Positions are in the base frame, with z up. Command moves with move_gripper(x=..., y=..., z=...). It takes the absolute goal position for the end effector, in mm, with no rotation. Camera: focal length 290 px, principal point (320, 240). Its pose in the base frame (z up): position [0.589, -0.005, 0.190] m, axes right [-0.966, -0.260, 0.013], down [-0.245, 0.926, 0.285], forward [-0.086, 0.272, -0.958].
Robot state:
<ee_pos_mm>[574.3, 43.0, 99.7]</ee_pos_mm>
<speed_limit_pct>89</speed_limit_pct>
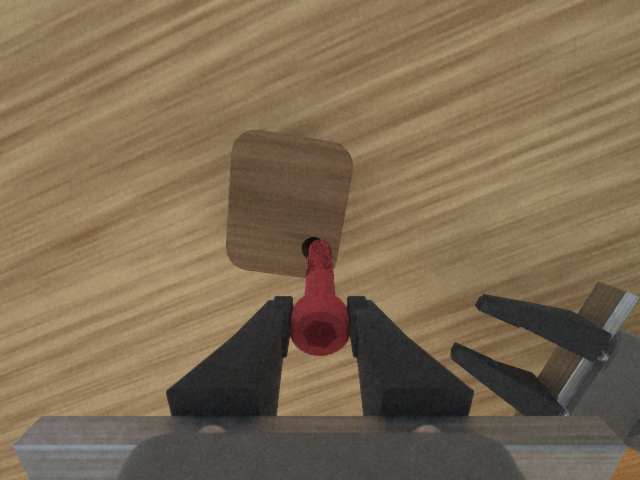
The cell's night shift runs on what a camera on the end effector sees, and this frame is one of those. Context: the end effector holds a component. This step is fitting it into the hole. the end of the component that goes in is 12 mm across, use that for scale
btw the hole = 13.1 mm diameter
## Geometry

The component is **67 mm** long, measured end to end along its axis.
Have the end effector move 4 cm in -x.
move_gripper(x=534.3, y=43.0, z=99.7)
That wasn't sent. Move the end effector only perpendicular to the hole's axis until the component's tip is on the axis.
move_gripper(x=577.3, y=44.5, z=99.7)
